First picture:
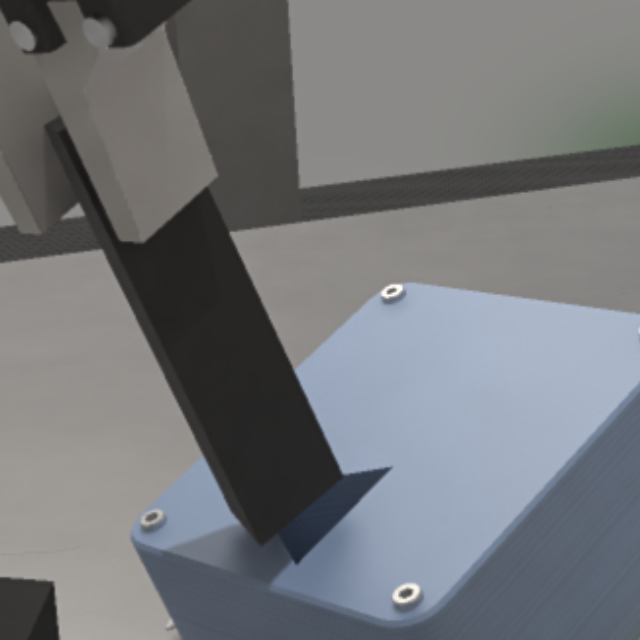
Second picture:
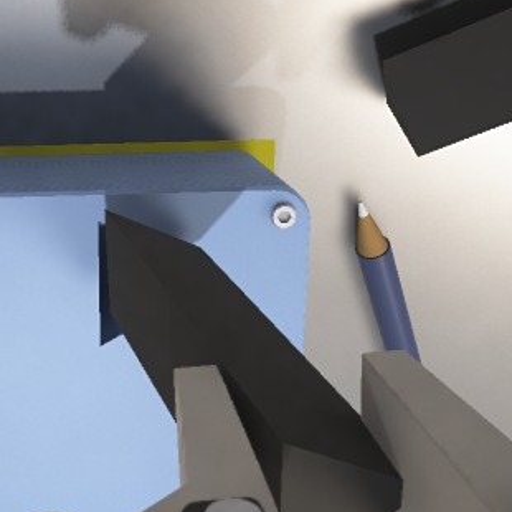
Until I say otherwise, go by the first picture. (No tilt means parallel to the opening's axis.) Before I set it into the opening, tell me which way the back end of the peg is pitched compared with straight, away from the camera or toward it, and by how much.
Away from the camera by 14°
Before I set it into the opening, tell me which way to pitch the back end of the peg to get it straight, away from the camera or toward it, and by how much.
Toward the camera by 14°
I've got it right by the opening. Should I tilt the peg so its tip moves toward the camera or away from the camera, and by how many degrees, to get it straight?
Tip away from the camera, 14°
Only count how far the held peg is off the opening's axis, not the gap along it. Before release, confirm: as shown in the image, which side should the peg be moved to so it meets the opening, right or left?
Right
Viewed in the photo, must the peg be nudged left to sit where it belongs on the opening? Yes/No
No
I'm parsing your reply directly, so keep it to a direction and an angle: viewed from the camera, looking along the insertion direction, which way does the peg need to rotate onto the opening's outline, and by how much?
clockwise 3°
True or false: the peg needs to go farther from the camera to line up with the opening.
True
